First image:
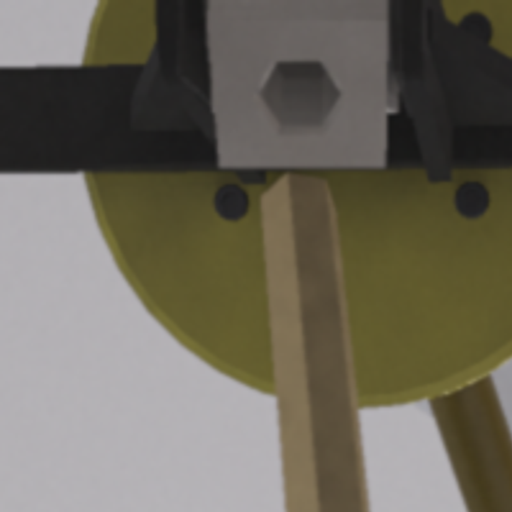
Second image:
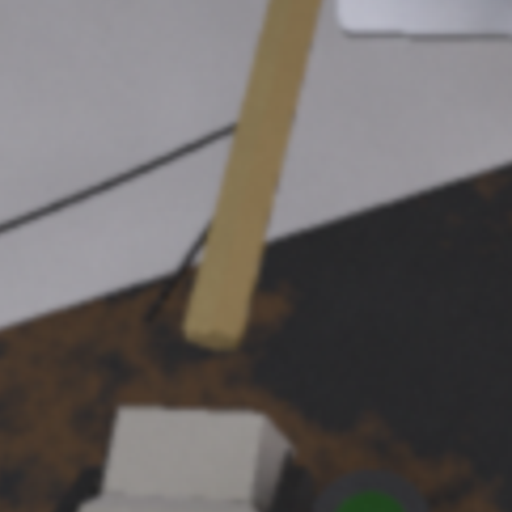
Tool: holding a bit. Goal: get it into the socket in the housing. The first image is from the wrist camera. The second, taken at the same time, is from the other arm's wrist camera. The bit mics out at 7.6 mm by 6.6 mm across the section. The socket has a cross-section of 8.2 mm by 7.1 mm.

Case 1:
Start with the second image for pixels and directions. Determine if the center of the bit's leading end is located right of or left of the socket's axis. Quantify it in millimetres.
1.7 mm left

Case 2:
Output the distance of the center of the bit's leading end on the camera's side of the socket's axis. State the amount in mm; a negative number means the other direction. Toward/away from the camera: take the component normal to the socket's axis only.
4.6

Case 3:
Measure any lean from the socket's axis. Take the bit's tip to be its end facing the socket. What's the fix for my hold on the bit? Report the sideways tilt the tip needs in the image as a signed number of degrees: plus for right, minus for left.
4°

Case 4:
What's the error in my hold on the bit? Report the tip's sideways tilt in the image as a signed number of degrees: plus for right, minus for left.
-4°

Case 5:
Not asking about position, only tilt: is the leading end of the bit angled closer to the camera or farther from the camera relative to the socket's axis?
farther

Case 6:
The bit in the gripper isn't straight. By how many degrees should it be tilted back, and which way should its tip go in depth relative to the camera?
4°, tip toward the camera

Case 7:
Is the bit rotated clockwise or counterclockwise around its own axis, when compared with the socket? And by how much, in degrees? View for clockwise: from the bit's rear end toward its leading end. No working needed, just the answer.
16° clockwise

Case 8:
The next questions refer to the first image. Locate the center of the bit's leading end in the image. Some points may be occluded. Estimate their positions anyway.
(298,201)

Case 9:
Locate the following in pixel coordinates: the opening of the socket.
(300,97)

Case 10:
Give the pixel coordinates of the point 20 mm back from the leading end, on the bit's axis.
(311,342)

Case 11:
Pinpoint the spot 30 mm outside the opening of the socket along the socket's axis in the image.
(292,294)

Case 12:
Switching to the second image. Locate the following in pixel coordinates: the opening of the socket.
(211,429)

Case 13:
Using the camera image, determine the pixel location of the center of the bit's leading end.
(211,341)

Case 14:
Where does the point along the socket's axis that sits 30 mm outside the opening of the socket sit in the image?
(247,212)

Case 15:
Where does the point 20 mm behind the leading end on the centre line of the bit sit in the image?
(247,194)

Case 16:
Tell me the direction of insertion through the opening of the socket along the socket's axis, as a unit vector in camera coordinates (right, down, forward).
[-0.07, 0.92, -0.39]

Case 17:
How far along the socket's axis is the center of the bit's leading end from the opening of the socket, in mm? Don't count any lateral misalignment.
9.8 mm

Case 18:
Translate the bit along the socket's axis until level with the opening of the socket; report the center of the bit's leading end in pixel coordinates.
(198,418)

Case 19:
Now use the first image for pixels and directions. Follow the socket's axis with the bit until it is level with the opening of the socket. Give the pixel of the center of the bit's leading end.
(300,141)
